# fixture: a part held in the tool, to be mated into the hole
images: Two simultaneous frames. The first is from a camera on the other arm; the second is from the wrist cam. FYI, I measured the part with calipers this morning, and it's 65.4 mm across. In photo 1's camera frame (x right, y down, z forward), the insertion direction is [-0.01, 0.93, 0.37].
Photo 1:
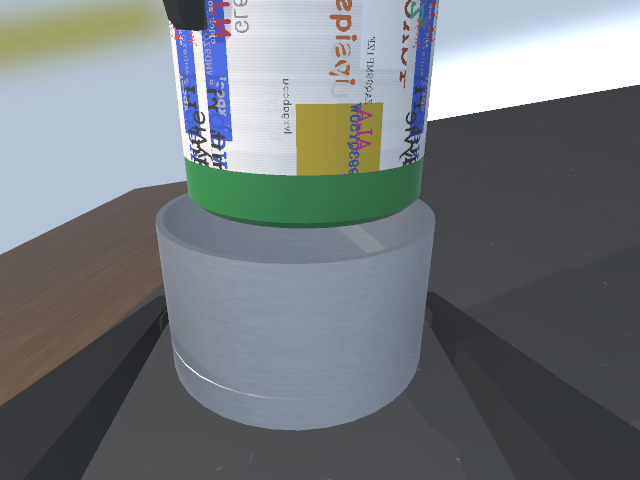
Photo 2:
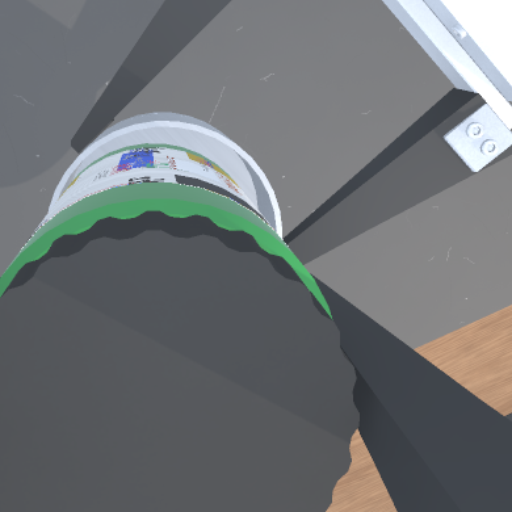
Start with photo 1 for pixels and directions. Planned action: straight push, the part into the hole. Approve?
Yes. It's lined up and straight, so guide it straight in.
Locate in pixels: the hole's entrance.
(297, 207)
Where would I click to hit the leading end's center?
(305, 191)
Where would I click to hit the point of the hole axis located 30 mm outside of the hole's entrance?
(296, 98)
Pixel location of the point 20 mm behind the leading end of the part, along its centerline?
(304, 121)
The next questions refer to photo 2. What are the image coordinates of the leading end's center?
(153, 244)
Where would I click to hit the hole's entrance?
(164, 239)
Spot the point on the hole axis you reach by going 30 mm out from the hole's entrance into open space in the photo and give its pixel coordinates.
(166, 270)
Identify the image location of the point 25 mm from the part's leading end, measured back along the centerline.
(154, 270)
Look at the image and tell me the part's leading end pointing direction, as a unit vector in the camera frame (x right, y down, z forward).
[-0.01, -0.21, 0.98]
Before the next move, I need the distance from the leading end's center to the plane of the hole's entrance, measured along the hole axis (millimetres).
4
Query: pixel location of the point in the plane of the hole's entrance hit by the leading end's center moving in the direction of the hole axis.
(153, 240)
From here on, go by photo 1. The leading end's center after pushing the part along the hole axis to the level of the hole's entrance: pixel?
(305, 204)
